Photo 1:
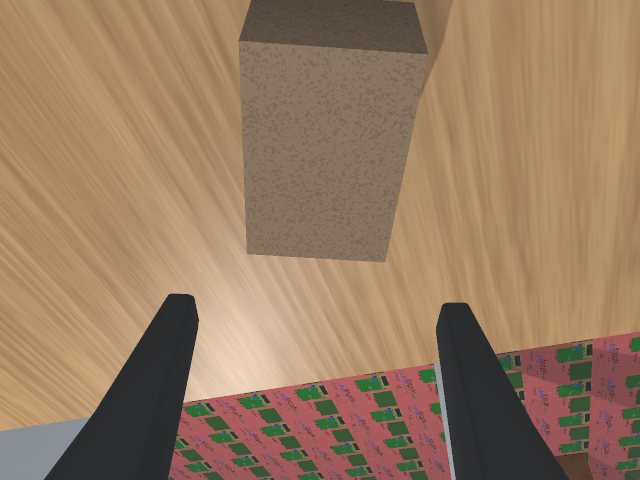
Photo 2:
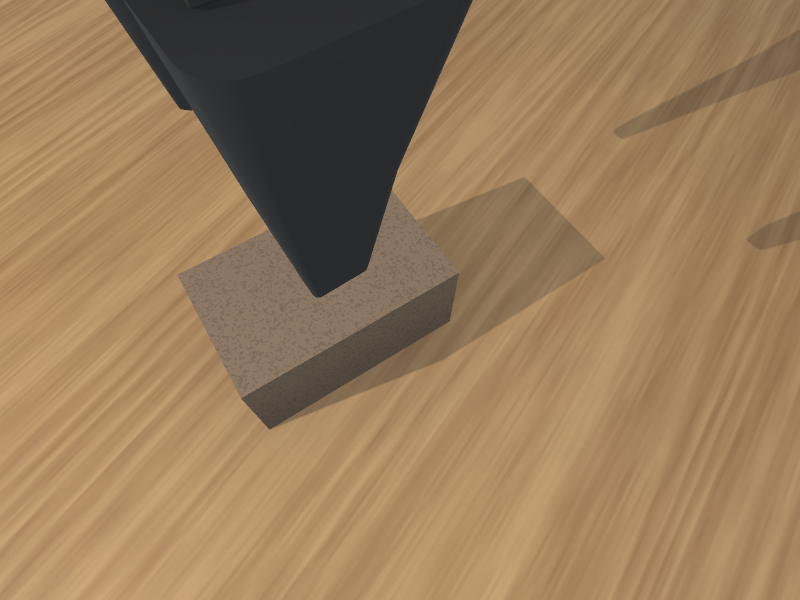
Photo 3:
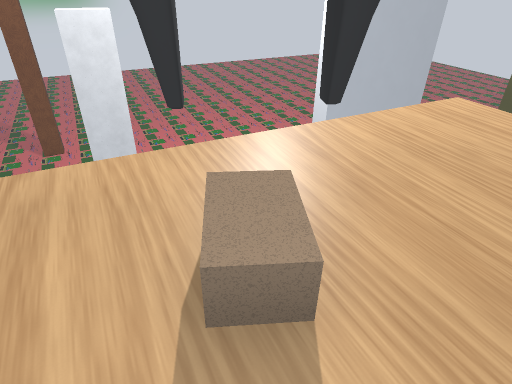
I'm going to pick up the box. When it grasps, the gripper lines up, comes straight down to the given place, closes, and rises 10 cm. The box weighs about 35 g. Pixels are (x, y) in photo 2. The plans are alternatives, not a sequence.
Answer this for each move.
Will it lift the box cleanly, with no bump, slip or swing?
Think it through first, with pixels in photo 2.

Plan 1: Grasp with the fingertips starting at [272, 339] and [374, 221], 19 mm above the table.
Way in: a finger hits the box at [246, 309].
Answer: No

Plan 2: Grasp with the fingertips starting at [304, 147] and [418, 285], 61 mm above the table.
Way in: clear.
Between the pads: nothing. They close 25 mm short of it.
Answer: No

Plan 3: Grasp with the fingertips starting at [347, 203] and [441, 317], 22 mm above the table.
Way in: clear.
The fingers overlap it by 14 mm from their tips.
Width at the pads: 49 mm
Once gripped, the pads press on it head-on.
Weight: about 35 g
Center of mass: [325, 300], 28 mm horizontally from the middle of where it's gripped
The pads can hold that.
Answer: Yes
